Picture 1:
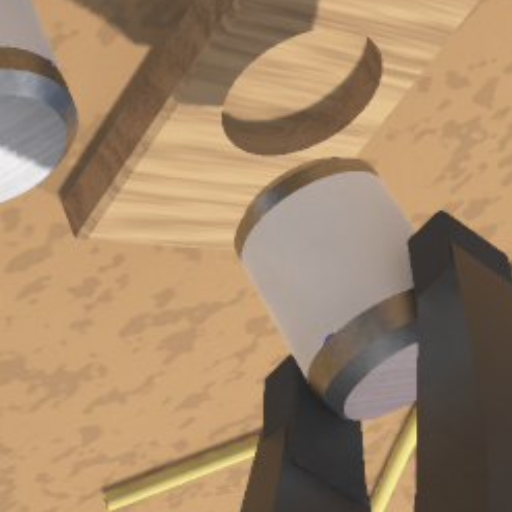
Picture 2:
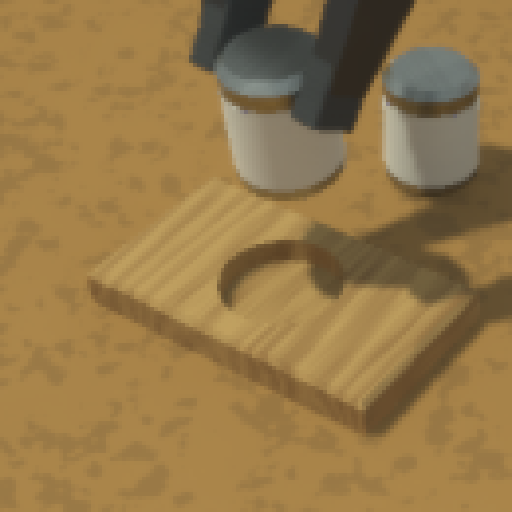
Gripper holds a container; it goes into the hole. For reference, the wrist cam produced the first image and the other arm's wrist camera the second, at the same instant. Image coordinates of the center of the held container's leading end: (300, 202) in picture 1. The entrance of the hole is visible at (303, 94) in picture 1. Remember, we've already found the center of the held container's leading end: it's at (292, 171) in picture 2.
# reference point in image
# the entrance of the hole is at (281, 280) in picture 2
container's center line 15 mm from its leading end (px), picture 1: (351, 285)
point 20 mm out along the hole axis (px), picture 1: (358, 188)
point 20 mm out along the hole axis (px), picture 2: (273, 206)
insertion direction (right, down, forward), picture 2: [0.00, 0.72, 0.69]
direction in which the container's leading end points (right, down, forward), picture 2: [0.06, 0.67, 0.74]
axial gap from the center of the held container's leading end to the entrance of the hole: 21.5 mm
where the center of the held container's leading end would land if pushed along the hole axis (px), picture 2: (300, 250)
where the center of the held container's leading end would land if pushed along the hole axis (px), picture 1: (243, 98)
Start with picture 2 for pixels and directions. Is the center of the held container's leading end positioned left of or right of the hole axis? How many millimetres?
right, 4.7 mm
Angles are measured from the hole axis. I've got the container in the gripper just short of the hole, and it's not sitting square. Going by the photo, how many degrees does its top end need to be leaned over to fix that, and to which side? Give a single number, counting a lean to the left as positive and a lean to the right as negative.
-4°
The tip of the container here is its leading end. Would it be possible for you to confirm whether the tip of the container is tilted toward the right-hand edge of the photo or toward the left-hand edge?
It is tilted toward the right-hand edge.
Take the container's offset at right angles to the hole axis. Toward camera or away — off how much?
9.4 mm away from the camera.
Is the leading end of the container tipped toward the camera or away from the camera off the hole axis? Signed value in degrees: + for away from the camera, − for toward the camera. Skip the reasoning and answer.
+4
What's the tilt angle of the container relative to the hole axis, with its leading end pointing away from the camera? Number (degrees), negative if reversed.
+4
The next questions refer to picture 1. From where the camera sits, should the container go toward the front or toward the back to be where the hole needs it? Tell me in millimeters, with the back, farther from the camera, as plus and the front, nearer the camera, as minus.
+6.5 mm
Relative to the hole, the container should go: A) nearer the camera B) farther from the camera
B
